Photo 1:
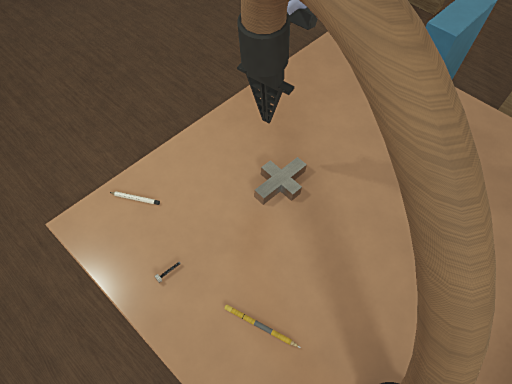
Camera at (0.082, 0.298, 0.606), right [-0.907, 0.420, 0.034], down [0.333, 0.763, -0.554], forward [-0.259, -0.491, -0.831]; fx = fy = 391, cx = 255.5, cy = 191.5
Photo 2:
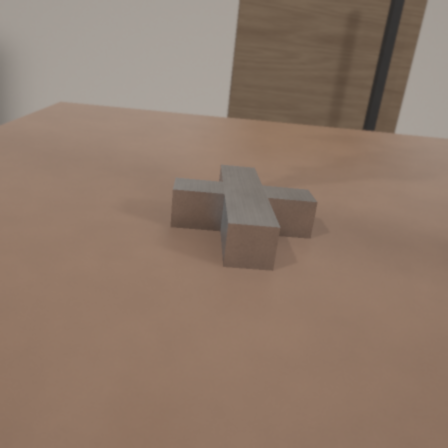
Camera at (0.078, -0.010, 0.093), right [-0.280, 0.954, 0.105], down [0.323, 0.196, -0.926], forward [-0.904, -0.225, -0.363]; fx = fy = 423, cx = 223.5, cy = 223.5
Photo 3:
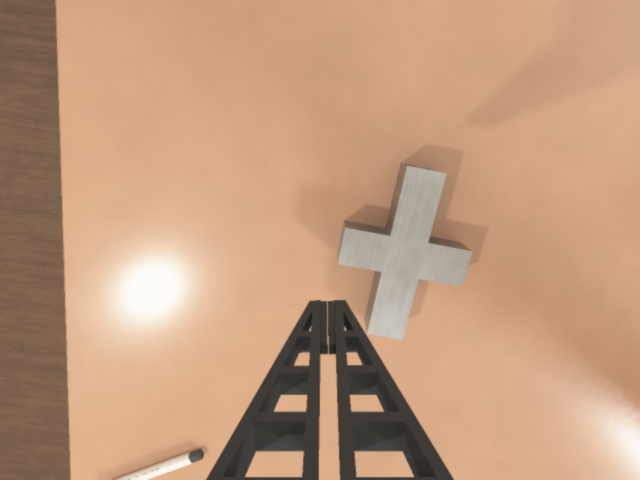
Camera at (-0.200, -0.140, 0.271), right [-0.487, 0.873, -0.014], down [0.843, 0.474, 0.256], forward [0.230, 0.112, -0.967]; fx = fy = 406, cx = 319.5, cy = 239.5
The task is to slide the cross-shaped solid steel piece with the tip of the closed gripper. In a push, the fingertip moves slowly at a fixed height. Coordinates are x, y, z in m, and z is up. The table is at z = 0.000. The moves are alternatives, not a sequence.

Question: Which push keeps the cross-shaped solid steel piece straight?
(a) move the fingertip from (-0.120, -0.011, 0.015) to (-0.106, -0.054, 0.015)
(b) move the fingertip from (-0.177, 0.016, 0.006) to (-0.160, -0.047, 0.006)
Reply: (b)

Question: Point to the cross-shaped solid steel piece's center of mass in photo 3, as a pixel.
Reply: (401, 252)

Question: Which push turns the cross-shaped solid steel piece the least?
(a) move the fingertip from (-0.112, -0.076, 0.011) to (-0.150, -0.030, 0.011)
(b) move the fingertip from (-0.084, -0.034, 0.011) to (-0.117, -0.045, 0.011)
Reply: (b)

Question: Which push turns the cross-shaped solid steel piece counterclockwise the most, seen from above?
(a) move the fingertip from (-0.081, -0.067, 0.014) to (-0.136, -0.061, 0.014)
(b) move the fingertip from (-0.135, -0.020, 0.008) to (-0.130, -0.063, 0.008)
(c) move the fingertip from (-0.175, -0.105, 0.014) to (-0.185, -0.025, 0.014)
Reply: (a)

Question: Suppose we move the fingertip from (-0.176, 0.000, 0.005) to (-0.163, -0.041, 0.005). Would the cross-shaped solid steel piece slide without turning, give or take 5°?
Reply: Yes.

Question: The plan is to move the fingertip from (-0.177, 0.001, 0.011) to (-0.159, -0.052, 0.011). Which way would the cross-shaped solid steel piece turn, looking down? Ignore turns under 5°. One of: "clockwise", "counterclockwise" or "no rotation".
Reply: no rotation
